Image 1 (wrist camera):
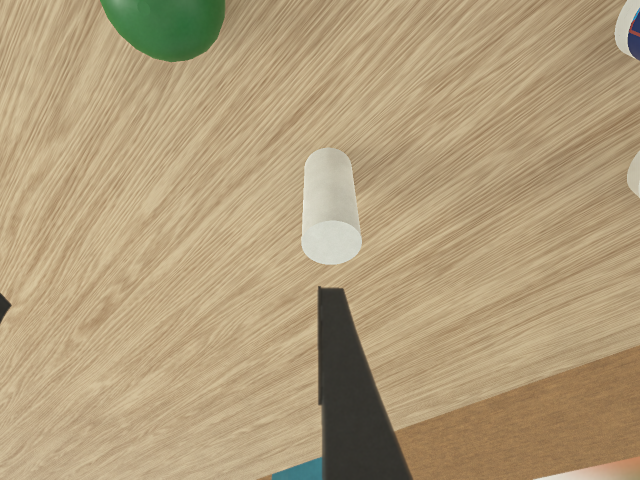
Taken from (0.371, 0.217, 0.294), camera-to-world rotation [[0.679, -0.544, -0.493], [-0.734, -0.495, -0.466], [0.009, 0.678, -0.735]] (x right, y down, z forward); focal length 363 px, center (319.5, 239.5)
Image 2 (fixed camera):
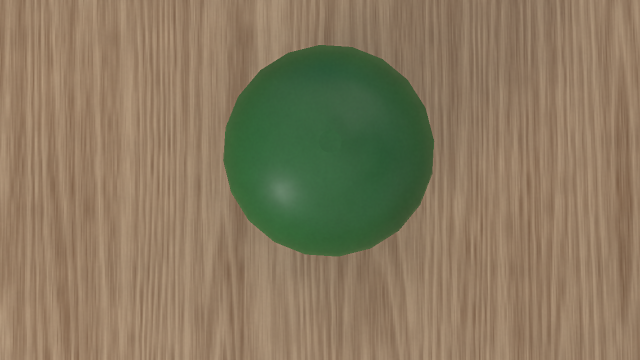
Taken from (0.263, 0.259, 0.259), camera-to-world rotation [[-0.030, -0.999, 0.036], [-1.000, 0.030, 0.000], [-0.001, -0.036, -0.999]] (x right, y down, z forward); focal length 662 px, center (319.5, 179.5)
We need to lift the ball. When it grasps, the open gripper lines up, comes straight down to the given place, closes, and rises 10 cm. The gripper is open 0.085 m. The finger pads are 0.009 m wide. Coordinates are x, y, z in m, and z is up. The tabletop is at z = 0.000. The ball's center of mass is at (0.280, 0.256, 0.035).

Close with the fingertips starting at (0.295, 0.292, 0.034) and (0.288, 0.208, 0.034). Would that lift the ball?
Yes
